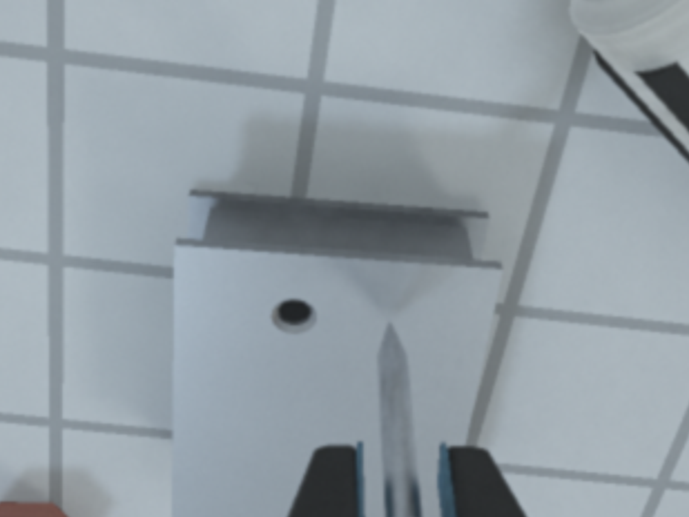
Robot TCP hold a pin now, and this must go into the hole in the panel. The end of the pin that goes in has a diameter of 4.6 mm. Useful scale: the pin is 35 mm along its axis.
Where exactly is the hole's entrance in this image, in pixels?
(294, 316)
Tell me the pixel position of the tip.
(389, 323)
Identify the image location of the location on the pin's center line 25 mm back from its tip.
(400, 473)
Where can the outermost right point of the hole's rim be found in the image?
(311, 316)
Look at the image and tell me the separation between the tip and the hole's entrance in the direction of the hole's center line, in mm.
1.1 mm
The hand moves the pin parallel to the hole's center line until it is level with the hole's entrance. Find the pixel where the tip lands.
(389, 317)
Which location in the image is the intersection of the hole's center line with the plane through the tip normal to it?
(293, 321)
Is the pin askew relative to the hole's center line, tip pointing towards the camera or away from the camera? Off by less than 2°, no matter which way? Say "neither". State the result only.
neither
